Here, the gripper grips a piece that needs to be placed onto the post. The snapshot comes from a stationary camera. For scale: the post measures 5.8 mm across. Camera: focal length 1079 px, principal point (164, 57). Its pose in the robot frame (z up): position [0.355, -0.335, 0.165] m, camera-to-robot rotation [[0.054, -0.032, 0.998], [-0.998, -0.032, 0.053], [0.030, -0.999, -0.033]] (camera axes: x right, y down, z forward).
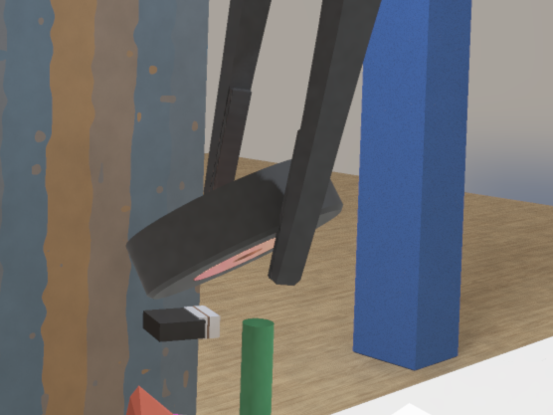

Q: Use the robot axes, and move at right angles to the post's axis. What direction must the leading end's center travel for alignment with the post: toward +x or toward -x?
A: +x
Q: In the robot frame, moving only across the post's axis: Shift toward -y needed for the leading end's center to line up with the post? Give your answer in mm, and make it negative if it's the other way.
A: 2
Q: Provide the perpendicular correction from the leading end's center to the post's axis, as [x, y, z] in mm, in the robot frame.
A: [2.0, -2.4, 0.0]
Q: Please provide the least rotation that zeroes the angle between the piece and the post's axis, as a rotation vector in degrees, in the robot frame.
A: [27, -17, 0]
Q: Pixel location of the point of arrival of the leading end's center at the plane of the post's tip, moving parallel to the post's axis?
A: (245, 324)
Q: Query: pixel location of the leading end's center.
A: (247, 255)
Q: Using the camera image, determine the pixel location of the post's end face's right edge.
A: (274, 323)
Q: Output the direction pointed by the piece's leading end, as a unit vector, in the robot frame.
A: [-0.28, -0.45, -0.85]
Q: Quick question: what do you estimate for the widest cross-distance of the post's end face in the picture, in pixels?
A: 32 px
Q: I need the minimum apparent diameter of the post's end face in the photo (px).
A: 9 px
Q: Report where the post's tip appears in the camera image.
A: (258, 322)
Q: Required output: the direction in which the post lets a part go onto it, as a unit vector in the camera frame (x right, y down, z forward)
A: [-0.03, 1.00, 0.03]
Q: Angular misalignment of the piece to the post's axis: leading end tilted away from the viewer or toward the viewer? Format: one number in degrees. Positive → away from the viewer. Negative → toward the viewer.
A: -17
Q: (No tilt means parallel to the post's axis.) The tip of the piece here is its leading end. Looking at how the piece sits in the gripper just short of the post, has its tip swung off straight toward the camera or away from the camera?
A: Its tip has swung 17° toward the camera.
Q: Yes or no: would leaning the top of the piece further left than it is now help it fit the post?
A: no
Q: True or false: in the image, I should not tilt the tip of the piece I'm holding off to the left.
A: False
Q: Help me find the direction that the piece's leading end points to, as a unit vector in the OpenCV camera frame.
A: [0.41, 0.87, -0.27]
